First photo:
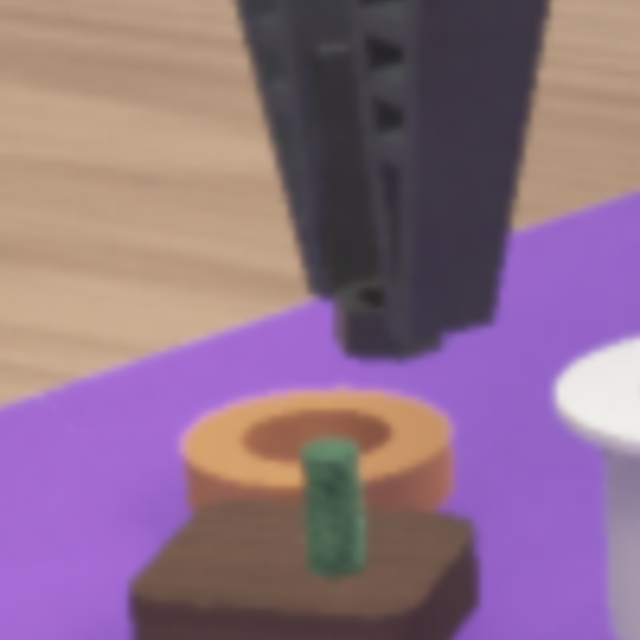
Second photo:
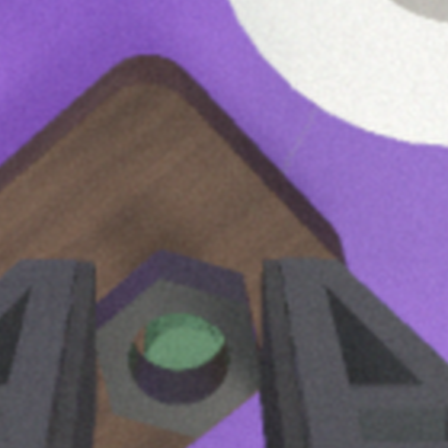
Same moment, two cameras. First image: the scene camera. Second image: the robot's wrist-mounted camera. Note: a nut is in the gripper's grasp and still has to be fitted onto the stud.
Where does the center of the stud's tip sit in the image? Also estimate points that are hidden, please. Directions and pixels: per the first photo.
[329, 448]

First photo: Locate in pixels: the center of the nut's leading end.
[388, 346]

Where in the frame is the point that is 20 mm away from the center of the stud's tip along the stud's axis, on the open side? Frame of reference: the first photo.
[320, 301]

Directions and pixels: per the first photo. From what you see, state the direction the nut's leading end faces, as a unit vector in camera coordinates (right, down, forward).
[0.03, 0.95, 0.31]

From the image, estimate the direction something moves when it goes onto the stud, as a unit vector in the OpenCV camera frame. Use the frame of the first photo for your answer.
[0.06, 0.95, 0.32]

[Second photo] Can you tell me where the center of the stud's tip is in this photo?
[185, 363]

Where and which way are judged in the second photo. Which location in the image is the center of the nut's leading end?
[178, 325]

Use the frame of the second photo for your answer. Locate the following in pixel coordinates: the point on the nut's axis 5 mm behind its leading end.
[178, 350]

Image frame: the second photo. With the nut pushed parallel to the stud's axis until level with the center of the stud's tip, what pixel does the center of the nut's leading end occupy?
[178, 269]

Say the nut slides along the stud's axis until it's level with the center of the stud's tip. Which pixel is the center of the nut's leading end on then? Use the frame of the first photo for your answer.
[393, 429]

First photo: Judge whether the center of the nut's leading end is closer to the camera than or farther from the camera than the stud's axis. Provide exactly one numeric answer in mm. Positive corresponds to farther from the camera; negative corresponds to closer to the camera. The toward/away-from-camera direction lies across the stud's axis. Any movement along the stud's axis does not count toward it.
+5.2

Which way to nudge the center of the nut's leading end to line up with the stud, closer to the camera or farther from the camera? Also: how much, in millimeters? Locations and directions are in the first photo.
5.2 mm closer

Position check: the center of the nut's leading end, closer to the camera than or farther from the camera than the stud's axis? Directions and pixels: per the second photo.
closer

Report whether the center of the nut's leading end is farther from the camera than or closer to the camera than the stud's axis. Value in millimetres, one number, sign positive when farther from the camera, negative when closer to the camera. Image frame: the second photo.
-9.8
